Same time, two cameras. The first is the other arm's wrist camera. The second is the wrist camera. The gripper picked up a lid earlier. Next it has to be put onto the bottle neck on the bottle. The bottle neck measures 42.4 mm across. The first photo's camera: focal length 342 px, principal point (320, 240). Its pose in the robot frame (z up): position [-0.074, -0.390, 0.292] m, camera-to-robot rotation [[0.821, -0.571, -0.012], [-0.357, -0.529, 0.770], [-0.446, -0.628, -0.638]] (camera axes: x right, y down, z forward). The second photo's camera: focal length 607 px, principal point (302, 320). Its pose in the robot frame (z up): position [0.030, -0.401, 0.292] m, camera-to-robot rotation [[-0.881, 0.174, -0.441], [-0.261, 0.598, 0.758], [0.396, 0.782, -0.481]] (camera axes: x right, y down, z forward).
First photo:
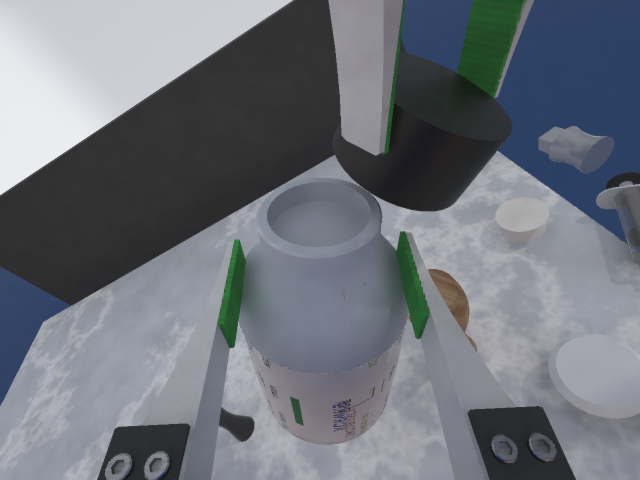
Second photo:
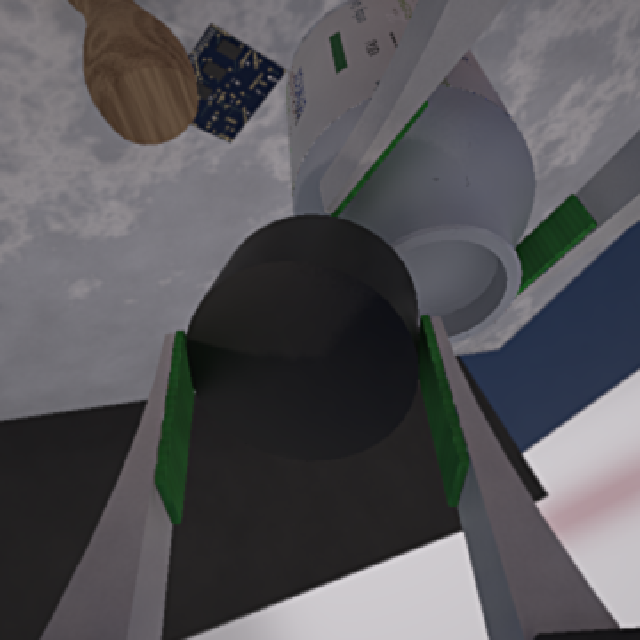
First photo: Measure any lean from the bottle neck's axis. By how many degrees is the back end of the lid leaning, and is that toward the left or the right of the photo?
19.4°, toward the right.

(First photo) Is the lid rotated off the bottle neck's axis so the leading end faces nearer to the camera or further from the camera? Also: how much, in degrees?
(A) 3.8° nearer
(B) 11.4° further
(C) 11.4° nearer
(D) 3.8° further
D

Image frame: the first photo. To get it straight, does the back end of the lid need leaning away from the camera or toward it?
Away from the camera

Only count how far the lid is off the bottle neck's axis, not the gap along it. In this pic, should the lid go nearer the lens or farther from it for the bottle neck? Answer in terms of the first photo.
Nearer

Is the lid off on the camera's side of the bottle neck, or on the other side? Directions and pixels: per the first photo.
the other side
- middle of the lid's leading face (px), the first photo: (397, 162)
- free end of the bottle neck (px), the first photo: (318, 211)
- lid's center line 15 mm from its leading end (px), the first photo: (418, 125)
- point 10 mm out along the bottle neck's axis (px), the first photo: (317, 186)
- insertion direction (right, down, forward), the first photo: [0.04, 0.73, 0.68]
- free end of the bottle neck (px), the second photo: (438, 293)
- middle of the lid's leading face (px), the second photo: (316, 309)
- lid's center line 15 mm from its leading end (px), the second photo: (307, 340)
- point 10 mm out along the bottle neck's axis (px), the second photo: (446, 321)
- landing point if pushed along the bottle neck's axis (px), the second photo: (314, 286)
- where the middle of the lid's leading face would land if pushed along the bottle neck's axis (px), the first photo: (394, 182)

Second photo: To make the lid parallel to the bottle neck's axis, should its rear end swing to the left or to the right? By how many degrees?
7.8° right
